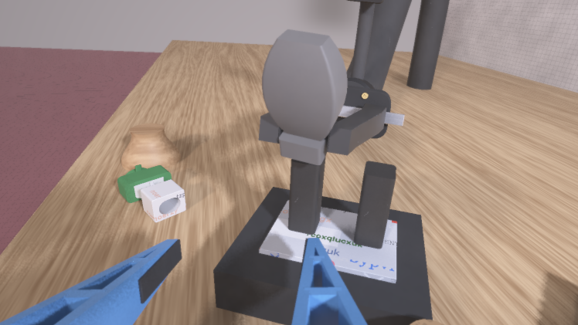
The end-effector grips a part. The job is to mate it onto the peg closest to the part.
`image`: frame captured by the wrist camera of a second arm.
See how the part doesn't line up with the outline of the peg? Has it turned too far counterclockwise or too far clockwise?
clockwise
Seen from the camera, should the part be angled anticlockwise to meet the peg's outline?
Yes
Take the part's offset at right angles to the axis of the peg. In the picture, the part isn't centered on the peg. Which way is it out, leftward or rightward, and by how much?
Leftward, 1.0 mm
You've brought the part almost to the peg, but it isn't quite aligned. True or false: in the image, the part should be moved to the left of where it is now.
False
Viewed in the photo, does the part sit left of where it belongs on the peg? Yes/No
Yes
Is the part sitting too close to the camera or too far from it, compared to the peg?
Too close
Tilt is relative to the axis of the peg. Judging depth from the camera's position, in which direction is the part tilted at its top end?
Toward the camera's position
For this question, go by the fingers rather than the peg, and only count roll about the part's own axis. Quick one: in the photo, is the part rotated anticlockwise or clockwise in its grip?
It's rotated clockwise in its grip.
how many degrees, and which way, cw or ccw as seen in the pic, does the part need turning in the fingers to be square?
6° ccw
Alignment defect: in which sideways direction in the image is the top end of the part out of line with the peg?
Left
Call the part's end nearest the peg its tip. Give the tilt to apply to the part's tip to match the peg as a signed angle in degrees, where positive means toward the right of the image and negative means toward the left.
-4°
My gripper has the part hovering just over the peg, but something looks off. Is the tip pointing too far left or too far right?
Too far right.
